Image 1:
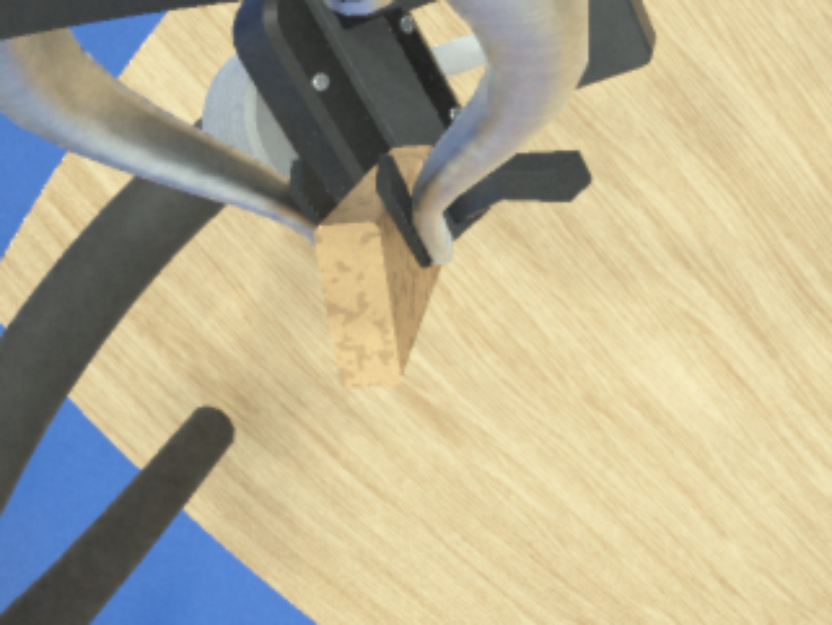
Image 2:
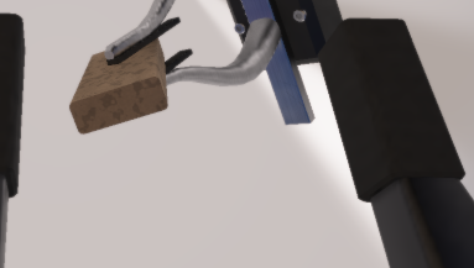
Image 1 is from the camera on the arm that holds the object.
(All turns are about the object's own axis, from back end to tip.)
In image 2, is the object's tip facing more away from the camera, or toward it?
Toward
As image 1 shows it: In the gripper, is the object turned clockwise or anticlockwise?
Anticlockwise
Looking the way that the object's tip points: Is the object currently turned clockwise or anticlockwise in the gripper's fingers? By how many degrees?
3 degrees anticlockwise
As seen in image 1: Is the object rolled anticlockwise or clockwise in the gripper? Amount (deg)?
3 degrees anticlockwise
